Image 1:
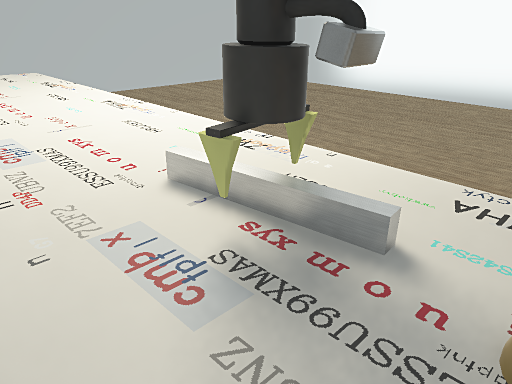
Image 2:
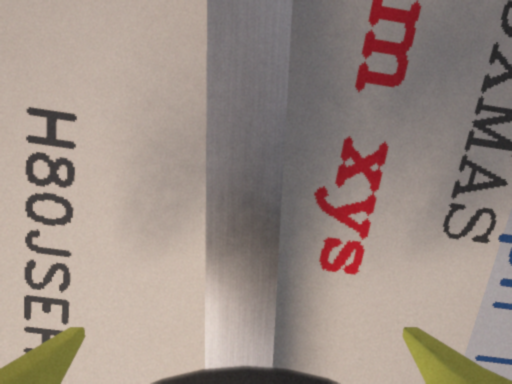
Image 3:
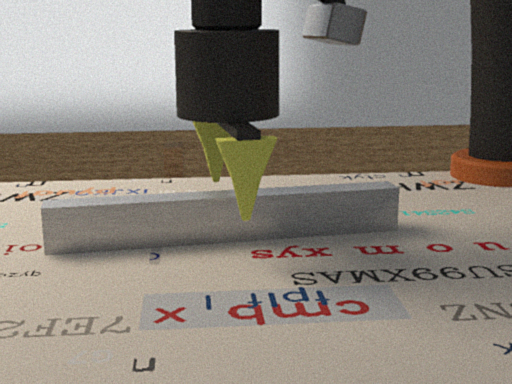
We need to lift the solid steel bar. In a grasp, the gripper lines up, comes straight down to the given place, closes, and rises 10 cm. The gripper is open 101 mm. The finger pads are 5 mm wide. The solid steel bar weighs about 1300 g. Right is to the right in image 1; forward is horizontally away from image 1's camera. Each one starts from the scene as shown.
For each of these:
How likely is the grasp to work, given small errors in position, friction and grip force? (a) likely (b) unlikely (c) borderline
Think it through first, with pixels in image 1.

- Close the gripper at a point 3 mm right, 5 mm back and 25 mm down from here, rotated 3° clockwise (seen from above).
Open fingertips: [227, 225] and [298, 189]
Their height above the table: 4 mm
Way in: clear.
The fingers overlap it by 28 mm from their tips.
Width at the pads: 21 mm
Once gripped, the pads press on it head-on.
Weight: about 1300 g
Center of mass: [262, 190], 8 mm horizontally from the middle of where it's gripped
The pads can hold that.
Answer: a

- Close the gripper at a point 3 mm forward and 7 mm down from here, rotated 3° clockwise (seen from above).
Open fingertips: [223, 201] and [295, 170]
Their height above the table: 21 mm
Way in: clear.
The fingers overlap it by 11 mm from their tips.
Width at the pads: 21 mm
Once gripped, the pads press on it head-on.
Weight: about 1300 g
Center of mass: [262, 190], 1 mm horizontally from the middle of where it's gripped
The pads can hold that.
Answer: a

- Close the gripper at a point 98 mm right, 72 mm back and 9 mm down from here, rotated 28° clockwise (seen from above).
Open fingertips: [340, 240] and [445, 213]
Their height above the table: 19 mm
Way in: clear.
The fingers overlap it by 12 mm from their tips.
They meet a corner or a slope.
That's too steep for friction to hold.
Answer: b

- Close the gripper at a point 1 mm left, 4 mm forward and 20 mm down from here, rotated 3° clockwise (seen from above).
Open fingertips: [222, 215] and [293, 181]
Their height above the table: 9 mm
Way in: clear.
The fingers overlap it by 23 mm from their tips.
Width at the pads: 21 mm
Once gripped, the pads press on it head-on.
Weight: about 1300 g
Center of mass: [262, 190], 2 mm horizontally from the middle of where it's gripped
The pads can hold that.
Answer: a

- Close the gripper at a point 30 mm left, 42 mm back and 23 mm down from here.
Open fingertips: [181, 247] and [262, 201]
Their height above the table: 6 mm
Way in: a finger hits the solid steel bar at [263, 174].
Answer: b

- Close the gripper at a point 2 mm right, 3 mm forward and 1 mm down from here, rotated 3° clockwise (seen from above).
Open fingertips: [226, 195] and [297, 164]
Their height above the table: 27 mm
Way in: clear.
The fingers overlap it by 5 mm from their tips.
Width at the pads: 21 mm
Once gripped, the pads press on it head-on.
Weight: about 1300 g
Center of mass: [262, 190], 2 mm horizontally from the middle of where it's gripped
The pads can hold that.
Answer: a

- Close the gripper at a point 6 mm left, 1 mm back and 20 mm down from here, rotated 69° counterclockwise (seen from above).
Open fingertips: [229, 181] and [288, 221]
Their height above the table: 8 mm
Way in: a finger hits the solid steel bar at [226, 159].
Answer: b
